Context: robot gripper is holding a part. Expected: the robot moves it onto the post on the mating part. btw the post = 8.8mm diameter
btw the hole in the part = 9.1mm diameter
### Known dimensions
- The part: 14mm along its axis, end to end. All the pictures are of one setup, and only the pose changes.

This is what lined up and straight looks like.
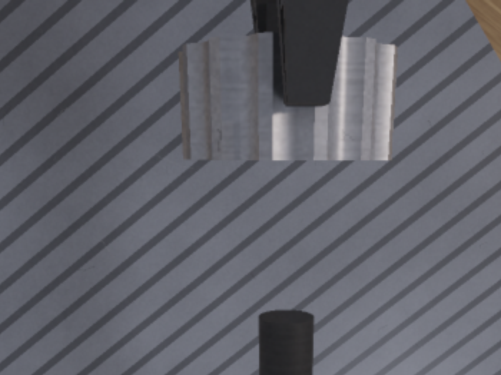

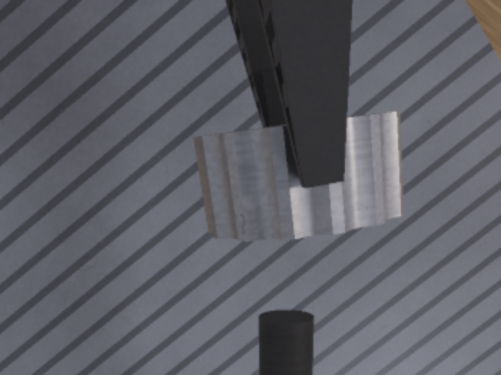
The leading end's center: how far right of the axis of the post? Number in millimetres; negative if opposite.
3

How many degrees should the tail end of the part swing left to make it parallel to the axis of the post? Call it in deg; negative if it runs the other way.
-7

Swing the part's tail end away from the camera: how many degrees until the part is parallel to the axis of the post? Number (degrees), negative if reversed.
3

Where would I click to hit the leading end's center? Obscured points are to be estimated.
x=305, y=220

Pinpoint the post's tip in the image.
x=286, y=316

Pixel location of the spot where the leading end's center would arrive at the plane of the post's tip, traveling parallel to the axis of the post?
x=303, y=312

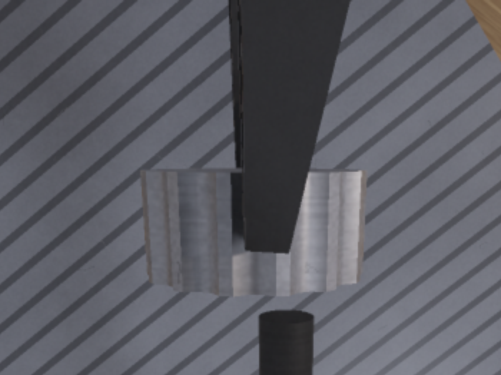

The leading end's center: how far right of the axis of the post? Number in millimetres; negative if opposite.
-5

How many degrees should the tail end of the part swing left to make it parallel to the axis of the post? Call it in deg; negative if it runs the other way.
0

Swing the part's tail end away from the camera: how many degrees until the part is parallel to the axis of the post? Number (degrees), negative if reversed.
0

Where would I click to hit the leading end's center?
x=255, y=273

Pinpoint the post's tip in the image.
x=286, y=316

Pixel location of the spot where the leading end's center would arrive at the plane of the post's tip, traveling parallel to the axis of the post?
x=255, y=329

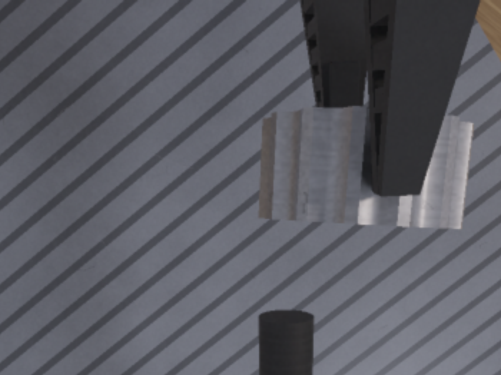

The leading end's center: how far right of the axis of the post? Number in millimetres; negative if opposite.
11

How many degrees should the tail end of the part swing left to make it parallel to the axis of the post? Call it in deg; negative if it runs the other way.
2

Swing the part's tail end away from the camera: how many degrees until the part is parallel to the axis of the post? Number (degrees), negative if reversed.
-5

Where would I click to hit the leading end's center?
x=358, y=223

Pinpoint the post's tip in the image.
x=286, y=316

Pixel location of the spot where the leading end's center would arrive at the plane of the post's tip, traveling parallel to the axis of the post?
x=354, y=316
